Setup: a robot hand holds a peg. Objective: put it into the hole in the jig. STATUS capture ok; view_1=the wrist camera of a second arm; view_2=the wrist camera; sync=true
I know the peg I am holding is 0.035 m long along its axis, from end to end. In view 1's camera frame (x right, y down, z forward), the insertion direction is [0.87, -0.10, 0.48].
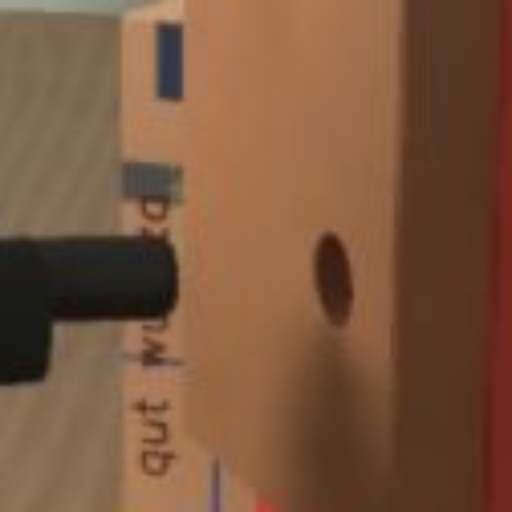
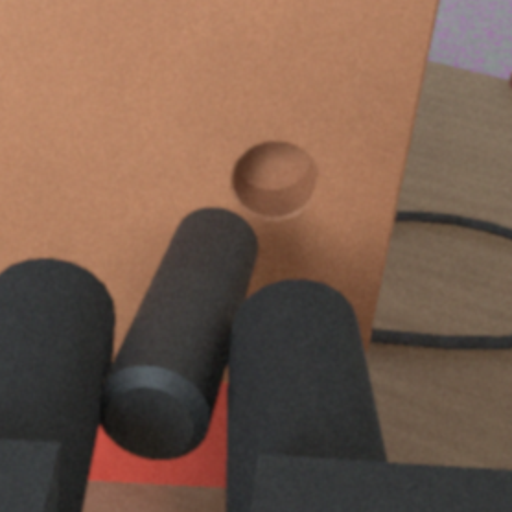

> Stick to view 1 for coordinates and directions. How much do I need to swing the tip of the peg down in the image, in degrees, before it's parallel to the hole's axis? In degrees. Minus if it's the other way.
-3.1
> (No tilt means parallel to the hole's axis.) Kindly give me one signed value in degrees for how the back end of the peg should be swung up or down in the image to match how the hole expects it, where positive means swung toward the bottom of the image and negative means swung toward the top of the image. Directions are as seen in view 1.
+3.1°
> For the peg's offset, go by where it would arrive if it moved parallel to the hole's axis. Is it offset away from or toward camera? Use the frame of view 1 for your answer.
Away
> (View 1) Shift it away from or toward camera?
Toward
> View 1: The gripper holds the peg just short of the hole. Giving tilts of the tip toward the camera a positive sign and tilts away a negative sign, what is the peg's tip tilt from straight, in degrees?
+9.0°
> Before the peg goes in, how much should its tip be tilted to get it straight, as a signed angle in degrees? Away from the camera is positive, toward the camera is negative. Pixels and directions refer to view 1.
+9.0°
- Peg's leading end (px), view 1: [173, 277]
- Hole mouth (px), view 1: [332, 282]
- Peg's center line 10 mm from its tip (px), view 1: [93, 279]
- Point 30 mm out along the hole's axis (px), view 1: [106, 301]
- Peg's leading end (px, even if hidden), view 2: [217, 240]
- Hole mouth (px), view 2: [274, 181]
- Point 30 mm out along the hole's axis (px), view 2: [285, 298]
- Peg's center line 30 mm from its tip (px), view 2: [161, 391]
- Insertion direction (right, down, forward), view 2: [-0.06, -0.40, 0.91]
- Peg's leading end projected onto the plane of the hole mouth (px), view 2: [220, 175]
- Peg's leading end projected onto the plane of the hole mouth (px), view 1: [308, 266]
